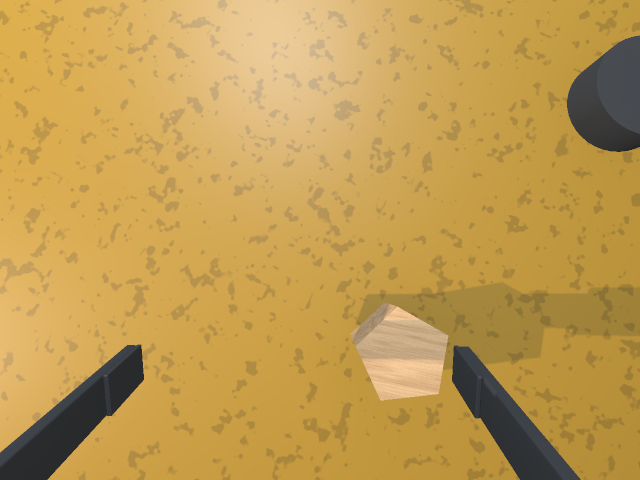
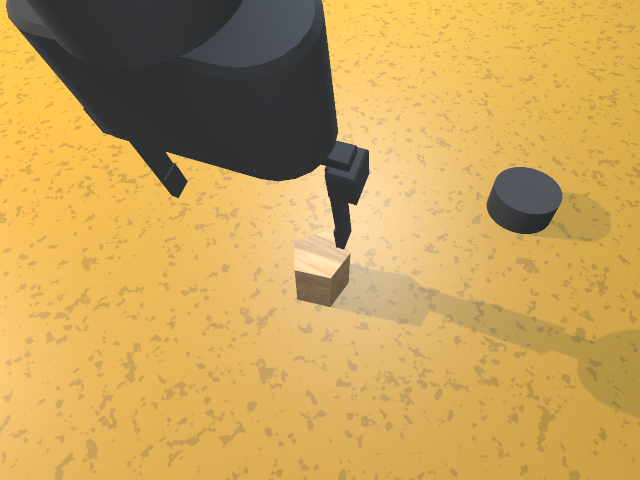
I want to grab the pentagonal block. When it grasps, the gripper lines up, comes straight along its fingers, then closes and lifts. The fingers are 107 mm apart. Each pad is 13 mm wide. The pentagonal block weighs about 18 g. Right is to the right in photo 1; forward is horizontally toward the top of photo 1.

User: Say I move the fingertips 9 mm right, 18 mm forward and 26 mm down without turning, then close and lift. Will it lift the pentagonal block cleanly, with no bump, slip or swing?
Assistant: No

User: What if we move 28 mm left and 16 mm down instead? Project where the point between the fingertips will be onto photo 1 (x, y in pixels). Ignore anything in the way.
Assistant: (227, 353)

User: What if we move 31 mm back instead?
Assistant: (296, 455)

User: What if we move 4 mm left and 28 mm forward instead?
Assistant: (284, 280)
